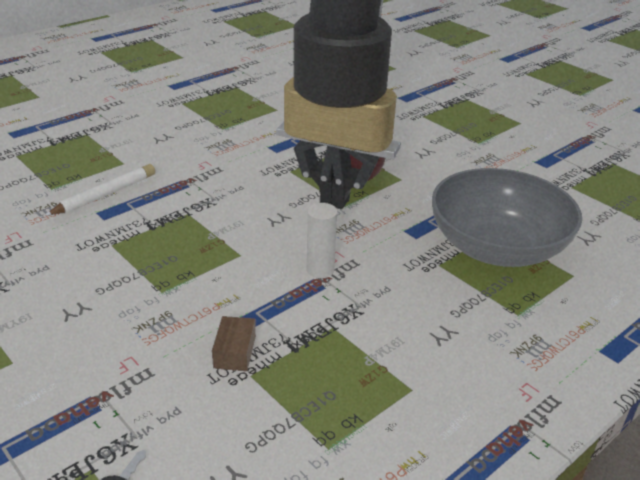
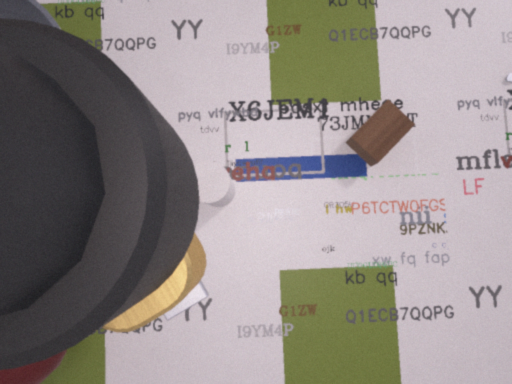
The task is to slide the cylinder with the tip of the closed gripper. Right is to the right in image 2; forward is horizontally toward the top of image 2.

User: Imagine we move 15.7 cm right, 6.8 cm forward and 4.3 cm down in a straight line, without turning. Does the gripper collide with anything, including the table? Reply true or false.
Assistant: true
